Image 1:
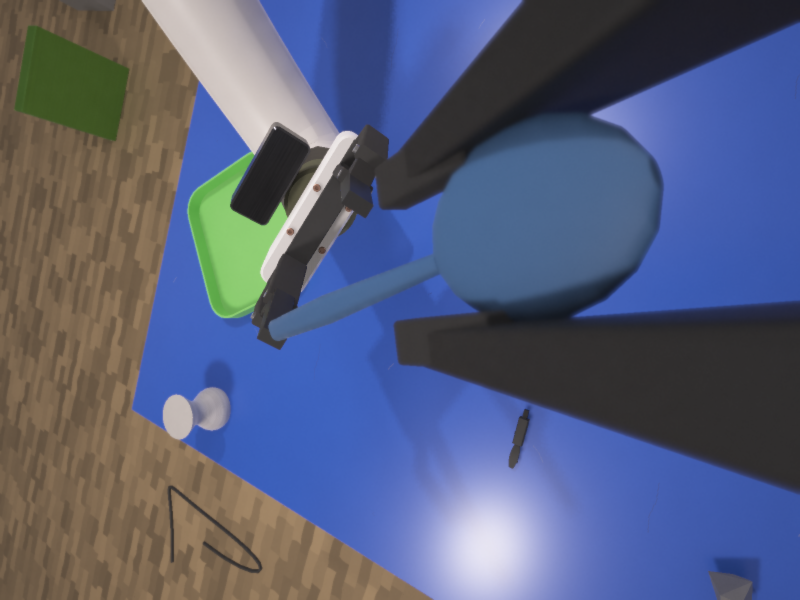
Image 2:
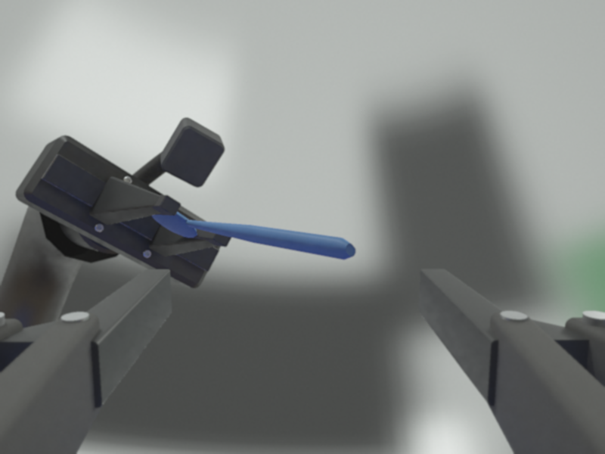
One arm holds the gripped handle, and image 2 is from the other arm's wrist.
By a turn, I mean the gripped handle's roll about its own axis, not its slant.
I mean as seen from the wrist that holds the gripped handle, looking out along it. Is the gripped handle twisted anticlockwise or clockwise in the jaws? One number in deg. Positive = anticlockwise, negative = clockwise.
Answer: 11
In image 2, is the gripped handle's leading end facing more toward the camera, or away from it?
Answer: toward
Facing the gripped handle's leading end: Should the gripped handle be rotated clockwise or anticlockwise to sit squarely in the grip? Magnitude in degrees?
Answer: anticlockwise, 11 degrees
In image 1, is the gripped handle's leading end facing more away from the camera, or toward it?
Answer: away
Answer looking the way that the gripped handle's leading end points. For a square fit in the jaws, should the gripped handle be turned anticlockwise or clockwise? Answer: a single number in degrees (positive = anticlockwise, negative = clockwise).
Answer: -11
